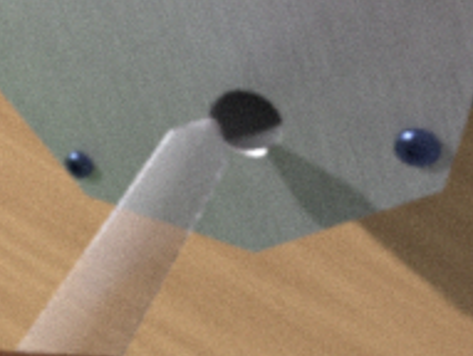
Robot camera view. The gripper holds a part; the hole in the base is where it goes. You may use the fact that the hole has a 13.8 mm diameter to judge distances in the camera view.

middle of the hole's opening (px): (245, 122)
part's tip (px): (212, 124)
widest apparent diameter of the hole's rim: 75 px
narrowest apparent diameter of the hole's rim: 58 px
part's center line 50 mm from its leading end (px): (99, 307)
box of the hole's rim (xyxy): [210, 91, 281, 152]
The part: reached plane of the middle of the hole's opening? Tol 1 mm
no
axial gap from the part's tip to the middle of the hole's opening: 8 mm
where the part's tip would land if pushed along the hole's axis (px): (223, 105)
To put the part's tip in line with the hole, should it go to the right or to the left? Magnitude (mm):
right, 5 mm
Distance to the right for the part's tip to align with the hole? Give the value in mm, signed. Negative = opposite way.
5
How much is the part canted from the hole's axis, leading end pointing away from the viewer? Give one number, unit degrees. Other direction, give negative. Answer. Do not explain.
0
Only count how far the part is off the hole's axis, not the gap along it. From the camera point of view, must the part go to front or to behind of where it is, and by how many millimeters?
To behind, 1 mm
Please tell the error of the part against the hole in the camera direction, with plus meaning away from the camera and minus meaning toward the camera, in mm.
-1 mm
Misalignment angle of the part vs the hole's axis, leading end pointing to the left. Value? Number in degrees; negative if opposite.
0
